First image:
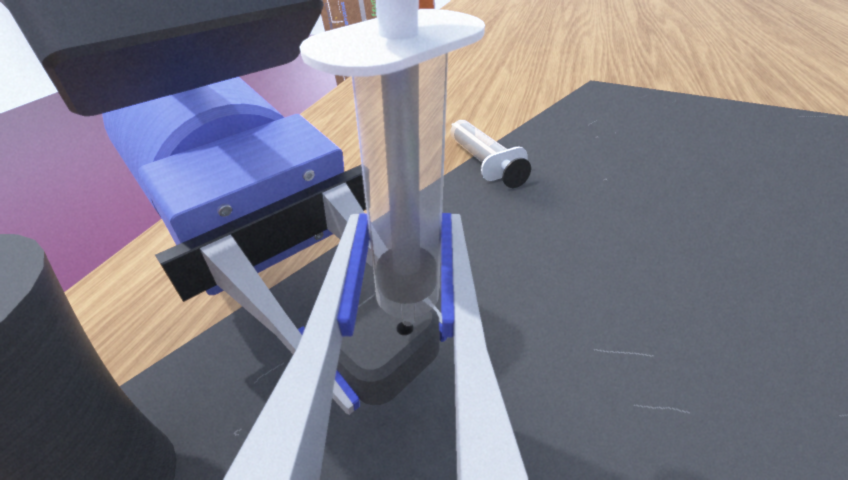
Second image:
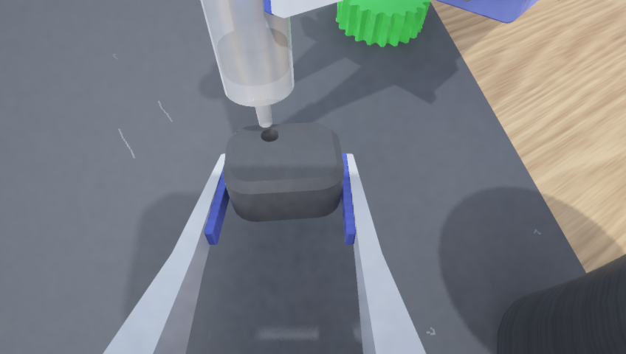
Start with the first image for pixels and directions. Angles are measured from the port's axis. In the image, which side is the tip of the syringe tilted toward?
Left

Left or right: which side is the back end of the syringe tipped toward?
Right

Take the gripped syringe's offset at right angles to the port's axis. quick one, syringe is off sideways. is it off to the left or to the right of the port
to the right
